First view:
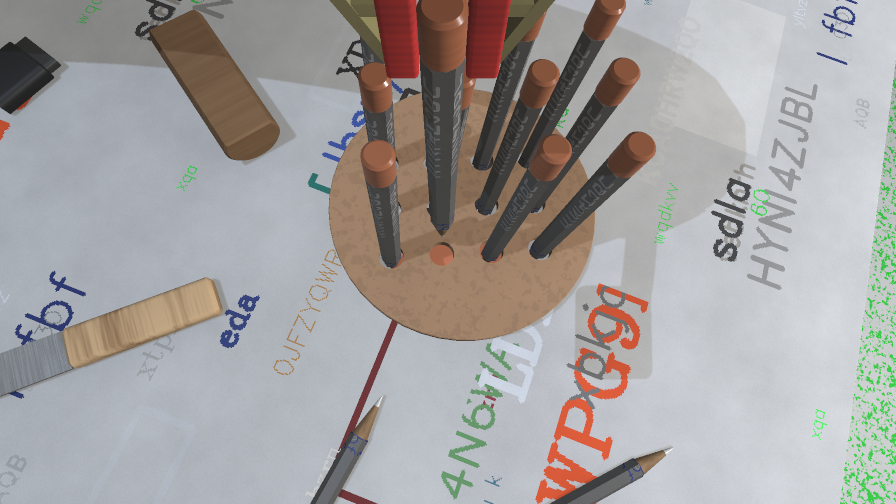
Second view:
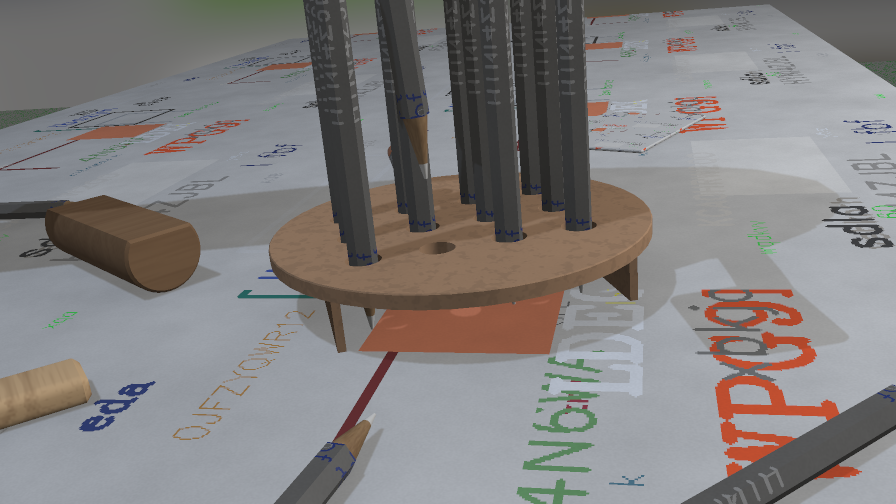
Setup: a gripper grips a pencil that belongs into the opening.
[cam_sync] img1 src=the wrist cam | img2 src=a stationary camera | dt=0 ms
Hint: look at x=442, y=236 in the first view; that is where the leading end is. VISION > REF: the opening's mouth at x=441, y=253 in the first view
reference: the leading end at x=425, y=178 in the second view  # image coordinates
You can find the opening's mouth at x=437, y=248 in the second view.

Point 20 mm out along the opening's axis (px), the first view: x=444, y=242
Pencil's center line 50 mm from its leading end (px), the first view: x=442, y=193
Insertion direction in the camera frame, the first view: [-0.07, 0.26, 0.96]
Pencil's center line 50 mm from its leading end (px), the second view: x=399, y=28
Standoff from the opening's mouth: 24.6 mm
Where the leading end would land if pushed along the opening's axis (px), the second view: x=432, y=247
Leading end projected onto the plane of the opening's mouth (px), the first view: x=439, y=250
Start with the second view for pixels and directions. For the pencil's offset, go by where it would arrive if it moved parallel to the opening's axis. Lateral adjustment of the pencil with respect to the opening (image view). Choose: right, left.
Right
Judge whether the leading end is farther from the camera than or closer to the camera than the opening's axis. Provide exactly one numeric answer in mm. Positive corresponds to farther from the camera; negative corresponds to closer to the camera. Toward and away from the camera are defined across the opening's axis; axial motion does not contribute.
+1.6
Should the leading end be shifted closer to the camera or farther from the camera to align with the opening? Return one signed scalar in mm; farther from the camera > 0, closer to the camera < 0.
-1.6
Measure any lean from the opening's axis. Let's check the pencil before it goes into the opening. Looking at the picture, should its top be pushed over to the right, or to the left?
Right
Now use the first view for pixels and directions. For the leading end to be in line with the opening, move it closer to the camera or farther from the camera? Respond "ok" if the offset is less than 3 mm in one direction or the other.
ok
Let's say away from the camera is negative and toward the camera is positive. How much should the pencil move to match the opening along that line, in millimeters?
+1.4 mm
